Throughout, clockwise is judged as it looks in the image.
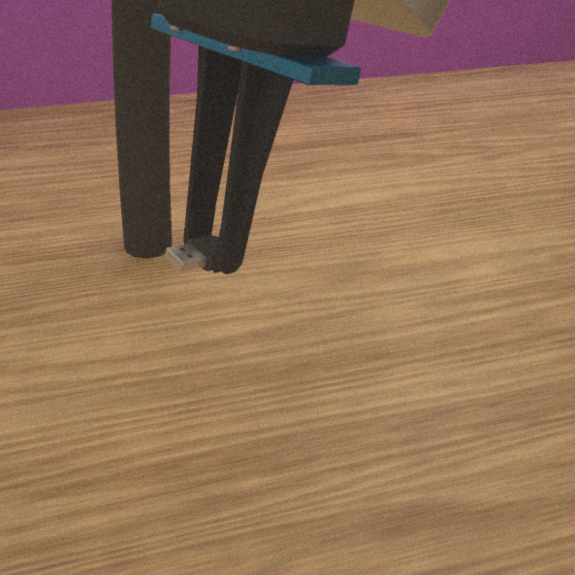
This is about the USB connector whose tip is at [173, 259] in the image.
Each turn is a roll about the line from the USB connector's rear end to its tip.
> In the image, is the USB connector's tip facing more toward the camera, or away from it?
Toward
